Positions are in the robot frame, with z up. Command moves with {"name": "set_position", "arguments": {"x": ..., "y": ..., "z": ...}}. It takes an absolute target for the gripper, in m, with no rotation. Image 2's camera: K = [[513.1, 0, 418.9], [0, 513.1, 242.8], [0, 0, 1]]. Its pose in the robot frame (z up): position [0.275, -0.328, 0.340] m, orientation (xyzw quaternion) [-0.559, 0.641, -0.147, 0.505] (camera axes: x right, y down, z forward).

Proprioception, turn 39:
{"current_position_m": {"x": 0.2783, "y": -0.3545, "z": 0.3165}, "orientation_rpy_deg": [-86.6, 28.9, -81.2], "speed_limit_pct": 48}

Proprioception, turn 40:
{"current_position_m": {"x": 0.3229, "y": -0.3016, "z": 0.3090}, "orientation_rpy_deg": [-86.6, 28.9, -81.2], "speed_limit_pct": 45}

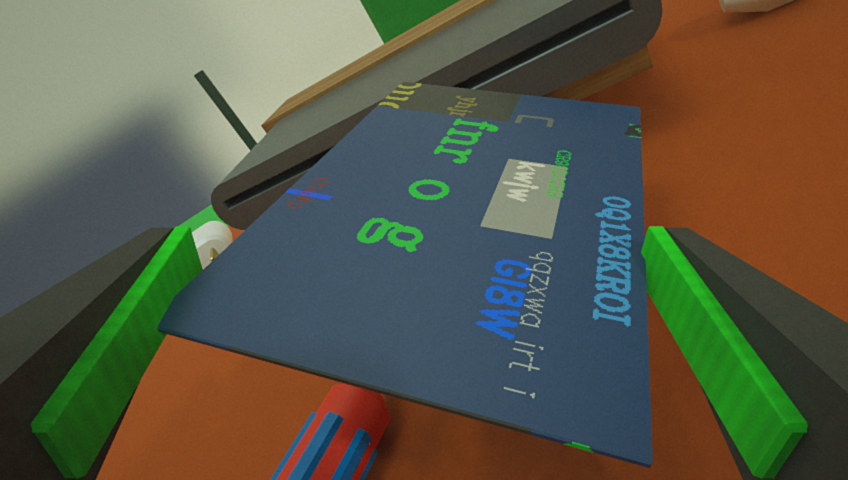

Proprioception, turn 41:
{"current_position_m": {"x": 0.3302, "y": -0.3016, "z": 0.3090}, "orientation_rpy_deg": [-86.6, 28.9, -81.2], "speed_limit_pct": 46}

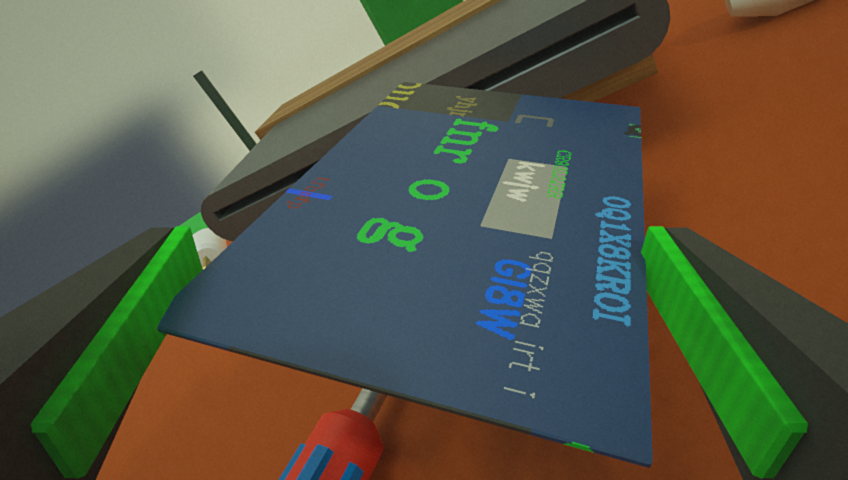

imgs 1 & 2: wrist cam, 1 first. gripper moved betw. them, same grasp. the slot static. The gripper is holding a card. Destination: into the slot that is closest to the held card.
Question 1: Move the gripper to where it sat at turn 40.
{"name": "set_position", "arguments": {"x": 0.3229, "y": -0.3016, "z": 0.3090}}
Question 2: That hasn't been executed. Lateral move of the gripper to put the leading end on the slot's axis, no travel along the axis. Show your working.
Now at {"x": 0.3302, "y": -0.3016, "z": 0.3090}
Move by {"x": 0.0000, "y": -0.0029, "z": 0.0005}
x: 0.3302 + 0.0000 = 0.3302
y: -0.3016 - 0.0029 = -0.3045
z: 0.3090 + 0.0005 = 0.3095
So: {"name": "set_position", "arguments": {"x": 0.3302, "y": -0.3045, "z": 0.3095}}
